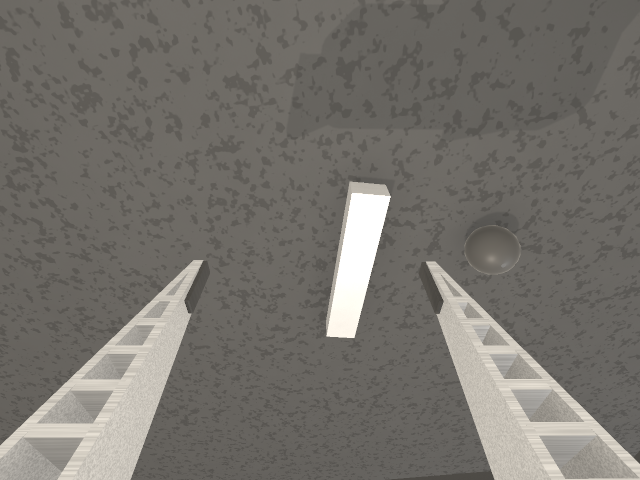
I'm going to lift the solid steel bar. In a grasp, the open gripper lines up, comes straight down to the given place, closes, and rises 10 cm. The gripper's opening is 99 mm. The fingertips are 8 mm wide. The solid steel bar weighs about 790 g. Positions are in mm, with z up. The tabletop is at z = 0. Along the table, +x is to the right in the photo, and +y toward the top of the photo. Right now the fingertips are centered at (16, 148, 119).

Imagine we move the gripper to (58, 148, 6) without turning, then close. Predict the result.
The fingers miss it, and close on air.

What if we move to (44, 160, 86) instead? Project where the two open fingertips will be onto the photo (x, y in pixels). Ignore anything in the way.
(275, 207) and (459, 209)

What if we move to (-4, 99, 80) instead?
(210, 285) and (360, 285)
